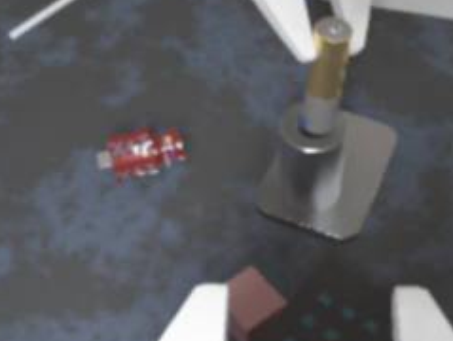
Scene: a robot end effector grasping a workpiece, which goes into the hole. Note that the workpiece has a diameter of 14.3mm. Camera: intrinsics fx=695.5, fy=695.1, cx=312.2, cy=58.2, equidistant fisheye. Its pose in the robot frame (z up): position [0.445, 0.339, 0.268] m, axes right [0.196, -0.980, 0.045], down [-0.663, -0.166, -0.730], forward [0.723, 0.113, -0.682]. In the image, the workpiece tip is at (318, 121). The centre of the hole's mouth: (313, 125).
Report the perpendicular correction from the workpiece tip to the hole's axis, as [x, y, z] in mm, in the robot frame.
[0.2, 1.6, 0.0]
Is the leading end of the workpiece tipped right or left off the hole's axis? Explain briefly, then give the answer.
Leading end at (318, 121)
50 mm back along its center line: (334, 28)
If it were straight, that would be at (324, 30)
The difference has a component of 9.2 px right
At about 2.75 px/mm, that's 9.2 / 2.75 = 3.3 mm
Its back end leans asin(3.3 / 50) = 4° that way, so its leading end points left
So: left
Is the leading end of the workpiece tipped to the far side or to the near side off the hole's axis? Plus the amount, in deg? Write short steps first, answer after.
If it were straight, the workpiece would be seen about 42° from end-on
It's seen about 43° from end-on
Its back end leans 43 - 42 = 1° to the far side, so its leading end points to the near side
So: 1° to the near side
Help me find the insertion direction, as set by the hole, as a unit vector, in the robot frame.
[0.00, 0.00, -1.00]
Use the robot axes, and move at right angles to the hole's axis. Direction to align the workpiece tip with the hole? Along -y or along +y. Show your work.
Move right ≈ -1.6 mm, along [0.14, -0.99, 0.00]
Move to the far side ≈ 0.4 mm, along [0.99, 0.14, 0.00]
y: -1.6 × -0.99 + 0.4 × 0.14 = 1.6 mm
So: +y
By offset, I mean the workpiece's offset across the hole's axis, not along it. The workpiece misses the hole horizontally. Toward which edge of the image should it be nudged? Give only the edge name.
left
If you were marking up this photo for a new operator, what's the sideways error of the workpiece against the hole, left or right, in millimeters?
Right, 1.6 mm
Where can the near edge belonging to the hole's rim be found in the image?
(312, 138)
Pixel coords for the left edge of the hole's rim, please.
(296, 123)
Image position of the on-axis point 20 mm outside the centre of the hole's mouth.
(316, 91)
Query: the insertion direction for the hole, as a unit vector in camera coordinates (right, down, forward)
[-0.04, 0.73, 0.68]
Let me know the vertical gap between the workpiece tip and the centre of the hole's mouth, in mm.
2.6
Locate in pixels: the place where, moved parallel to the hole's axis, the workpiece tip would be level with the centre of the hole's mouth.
(317, 126)
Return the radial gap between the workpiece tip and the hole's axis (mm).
1.6
